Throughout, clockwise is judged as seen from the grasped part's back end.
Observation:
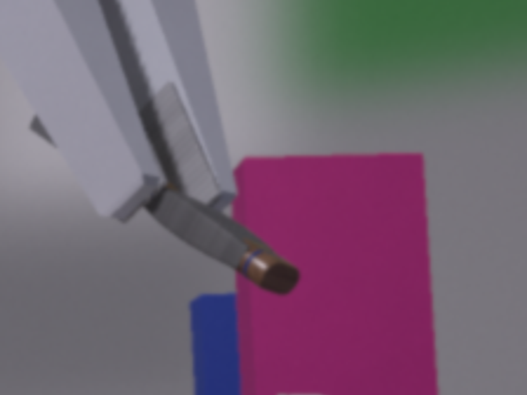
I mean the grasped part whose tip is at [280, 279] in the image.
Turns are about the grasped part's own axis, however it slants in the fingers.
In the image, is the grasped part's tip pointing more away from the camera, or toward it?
toward
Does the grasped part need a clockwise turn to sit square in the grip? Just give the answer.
yes
